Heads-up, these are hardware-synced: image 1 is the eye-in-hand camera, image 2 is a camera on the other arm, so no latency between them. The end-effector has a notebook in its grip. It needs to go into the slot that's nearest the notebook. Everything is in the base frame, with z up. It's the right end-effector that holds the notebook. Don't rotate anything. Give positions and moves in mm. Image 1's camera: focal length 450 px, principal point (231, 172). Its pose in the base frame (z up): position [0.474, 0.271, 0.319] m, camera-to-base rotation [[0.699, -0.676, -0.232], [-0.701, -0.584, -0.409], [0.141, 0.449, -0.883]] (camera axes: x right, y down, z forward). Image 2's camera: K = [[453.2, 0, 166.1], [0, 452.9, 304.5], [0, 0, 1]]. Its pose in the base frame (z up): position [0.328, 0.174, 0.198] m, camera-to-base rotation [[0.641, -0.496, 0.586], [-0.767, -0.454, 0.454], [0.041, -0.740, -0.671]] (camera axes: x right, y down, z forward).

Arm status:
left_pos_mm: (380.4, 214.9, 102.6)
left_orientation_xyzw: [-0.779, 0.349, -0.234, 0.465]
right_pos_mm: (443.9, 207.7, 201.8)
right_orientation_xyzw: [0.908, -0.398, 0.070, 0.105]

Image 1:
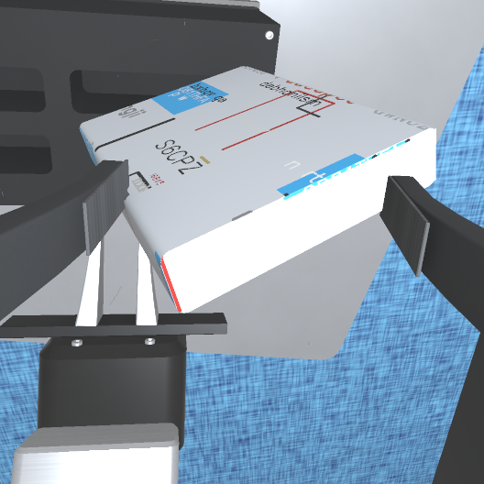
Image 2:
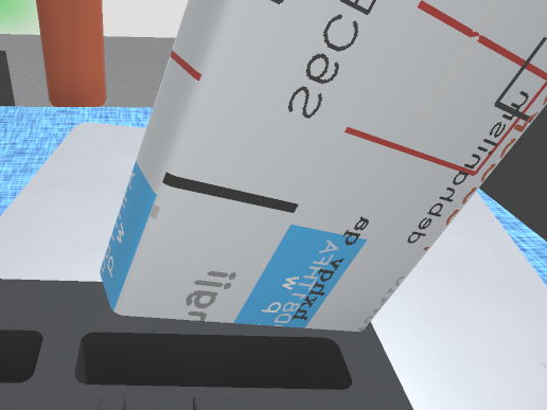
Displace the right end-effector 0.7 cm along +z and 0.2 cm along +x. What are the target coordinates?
(445.9, 207.7, 208.8)
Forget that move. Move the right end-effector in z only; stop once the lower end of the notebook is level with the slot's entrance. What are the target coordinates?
(443.9, 207.7, 175.6)
